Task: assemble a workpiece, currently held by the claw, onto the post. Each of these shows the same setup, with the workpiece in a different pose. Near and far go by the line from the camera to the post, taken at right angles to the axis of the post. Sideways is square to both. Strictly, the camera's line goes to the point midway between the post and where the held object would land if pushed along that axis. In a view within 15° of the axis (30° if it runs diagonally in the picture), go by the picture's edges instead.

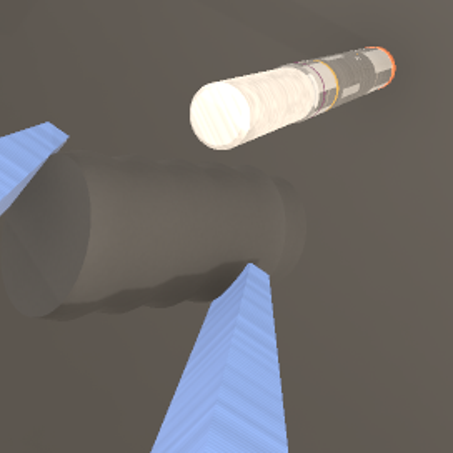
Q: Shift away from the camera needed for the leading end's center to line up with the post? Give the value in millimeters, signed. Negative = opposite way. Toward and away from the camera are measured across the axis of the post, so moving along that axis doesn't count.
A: +7.7
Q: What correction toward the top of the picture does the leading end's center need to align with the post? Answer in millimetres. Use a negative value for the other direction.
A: +28.7
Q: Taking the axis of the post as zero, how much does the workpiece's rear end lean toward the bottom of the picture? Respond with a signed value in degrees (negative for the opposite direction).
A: -22
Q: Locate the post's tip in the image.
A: (216, 117)
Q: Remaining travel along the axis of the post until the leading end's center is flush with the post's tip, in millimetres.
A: 12.8 mm

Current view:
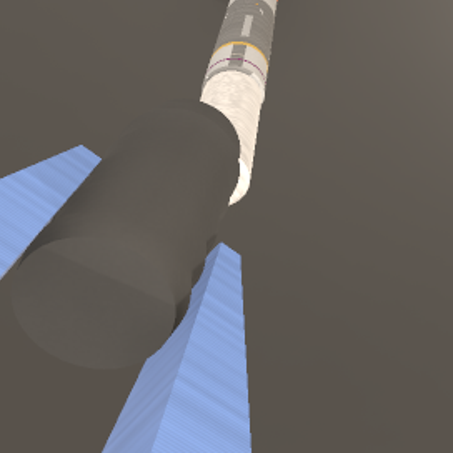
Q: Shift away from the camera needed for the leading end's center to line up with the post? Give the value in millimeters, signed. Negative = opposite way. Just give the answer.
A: +10.1
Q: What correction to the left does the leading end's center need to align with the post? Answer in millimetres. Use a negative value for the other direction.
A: -7.5
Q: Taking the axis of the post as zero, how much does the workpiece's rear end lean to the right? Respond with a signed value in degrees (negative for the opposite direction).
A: -7
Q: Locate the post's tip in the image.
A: (212, 182)
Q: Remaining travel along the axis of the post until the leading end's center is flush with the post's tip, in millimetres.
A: 1.7 mm

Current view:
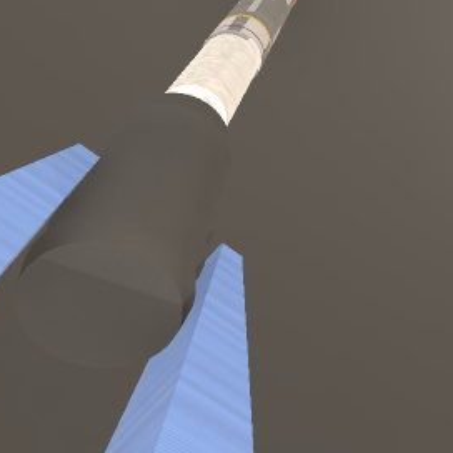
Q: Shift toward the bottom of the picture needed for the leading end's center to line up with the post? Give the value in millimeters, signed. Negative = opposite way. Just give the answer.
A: 0.0
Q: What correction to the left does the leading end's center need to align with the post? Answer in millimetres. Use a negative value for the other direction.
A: 0.0
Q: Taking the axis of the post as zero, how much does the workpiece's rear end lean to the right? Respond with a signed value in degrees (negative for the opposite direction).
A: +4
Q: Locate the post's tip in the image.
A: (189, 119)
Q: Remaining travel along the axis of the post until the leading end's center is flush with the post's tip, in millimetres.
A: 10.1 mm

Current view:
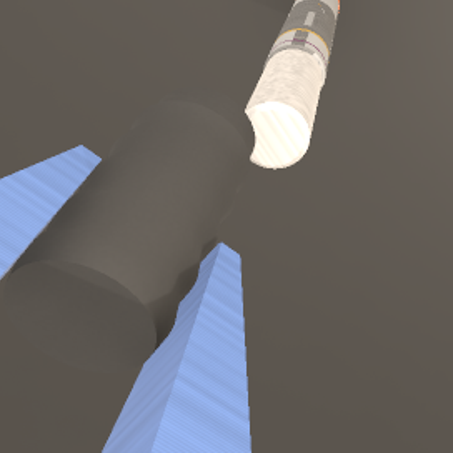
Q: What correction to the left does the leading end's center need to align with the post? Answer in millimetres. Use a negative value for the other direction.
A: -14.7
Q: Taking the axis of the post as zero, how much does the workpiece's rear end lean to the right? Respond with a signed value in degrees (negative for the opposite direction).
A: -3
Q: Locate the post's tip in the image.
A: (272, 138)
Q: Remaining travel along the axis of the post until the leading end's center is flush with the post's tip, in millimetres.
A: 4.1 mm

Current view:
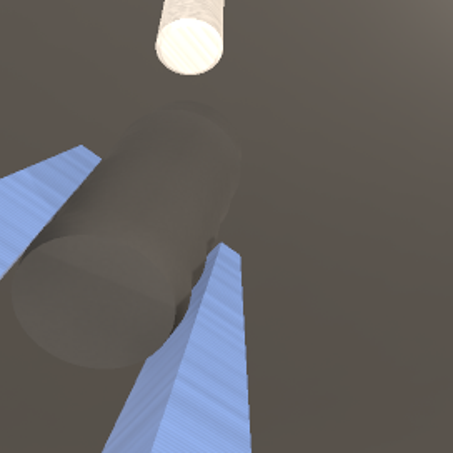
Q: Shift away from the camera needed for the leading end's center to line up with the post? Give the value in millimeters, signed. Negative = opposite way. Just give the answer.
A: -7.6
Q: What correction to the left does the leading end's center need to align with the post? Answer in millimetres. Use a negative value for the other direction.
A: +2.3
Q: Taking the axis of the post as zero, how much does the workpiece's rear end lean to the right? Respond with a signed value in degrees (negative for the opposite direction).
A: -14
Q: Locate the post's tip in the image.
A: (189, 50)
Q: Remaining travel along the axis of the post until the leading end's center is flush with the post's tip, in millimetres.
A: 31.9 mm

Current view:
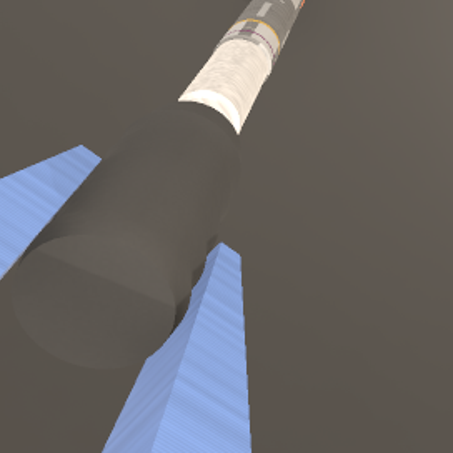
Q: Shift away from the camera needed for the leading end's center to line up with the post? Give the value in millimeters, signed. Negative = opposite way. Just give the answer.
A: 0.0
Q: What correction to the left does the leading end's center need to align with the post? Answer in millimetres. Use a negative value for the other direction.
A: 0.0
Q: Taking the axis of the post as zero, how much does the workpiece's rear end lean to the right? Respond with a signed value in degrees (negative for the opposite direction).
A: 0
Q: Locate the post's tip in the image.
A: (203, 124)
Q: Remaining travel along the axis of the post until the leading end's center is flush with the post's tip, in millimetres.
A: 12.1 mm

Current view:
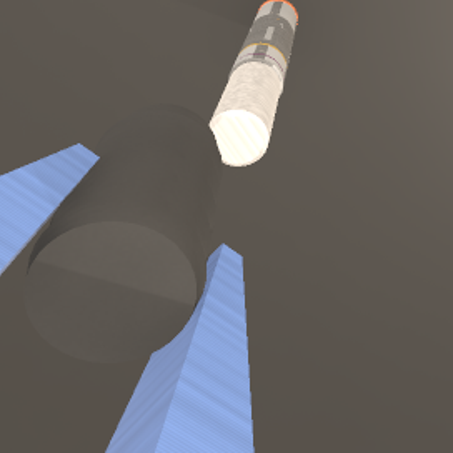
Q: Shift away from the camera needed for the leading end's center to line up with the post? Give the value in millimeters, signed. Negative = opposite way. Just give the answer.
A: +4.6
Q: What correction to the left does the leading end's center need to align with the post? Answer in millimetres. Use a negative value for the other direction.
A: -15.1
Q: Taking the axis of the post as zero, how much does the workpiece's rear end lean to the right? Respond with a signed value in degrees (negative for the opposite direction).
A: +4
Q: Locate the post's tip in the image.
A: (236, 140)
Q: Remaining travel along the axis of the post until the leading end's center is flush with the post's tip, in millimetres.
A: 27.1 mm

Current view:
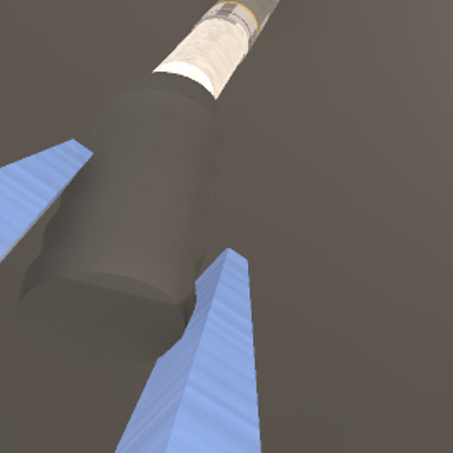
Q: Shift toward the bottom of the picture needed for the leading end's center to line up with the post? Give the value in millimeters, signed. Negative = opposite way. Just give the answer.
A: +3.7
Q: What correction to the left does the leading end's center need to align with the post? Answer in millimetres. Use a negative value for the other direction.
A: +3.7
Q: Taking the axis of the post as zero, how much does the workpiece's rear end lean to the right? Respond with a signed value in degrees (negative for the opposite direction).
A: +4
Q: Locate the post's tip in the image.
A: (178, 95)
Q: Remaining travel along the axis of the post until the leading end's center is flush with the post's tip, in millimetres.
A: 19.6 mm
